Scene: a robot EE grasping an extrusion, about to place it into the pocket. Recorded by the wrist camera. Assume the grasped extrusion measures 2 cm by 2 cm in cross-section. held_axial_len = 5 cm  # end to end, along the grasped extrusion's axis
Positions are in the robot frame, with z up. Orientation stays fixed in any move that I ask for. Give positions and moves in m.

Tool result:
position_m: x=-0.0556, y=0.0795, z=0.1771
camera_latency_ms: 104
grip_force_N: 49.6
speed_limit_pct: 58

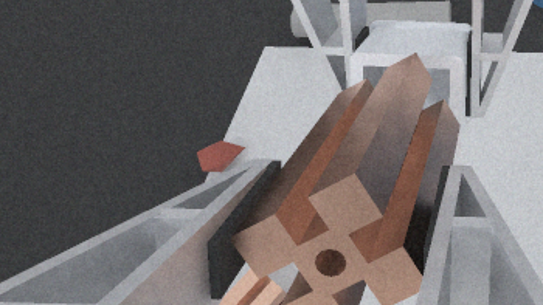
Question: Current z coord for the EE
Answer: 0.1771 m
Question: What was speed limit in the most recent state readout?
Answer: 58%
